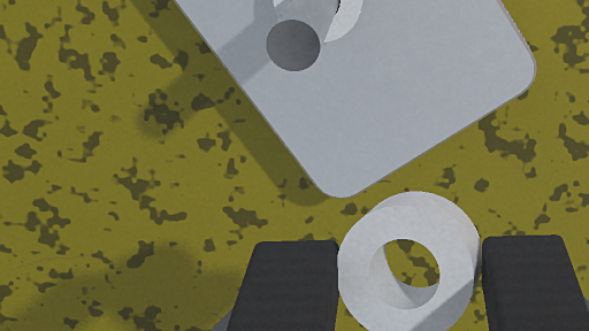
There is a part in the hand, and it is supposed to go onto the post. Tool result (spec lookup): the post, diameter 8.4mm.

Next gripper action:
Tilt the part's tail end 14.7° right and 9.1° away from the camera, pivoting on its leading end. Move the part 2.32 cm left and 1.69 cm toward the camera. Then guide it straight on.
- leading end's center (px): [418, 254]
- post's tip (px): [293, 45]
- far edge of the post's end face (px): [289, 70]
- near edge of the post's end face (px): [297, 20]
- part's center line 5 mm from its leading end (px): [410, 265]
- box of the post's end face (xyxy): [266, 19, 320, 71]
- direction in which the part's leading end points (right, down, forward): [0.13, -0.11, 0.98]
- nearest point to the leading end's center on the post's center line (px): [261, 105]
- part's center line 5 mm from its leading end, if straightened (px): [419, 273]
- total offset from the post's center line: 2.87 cm
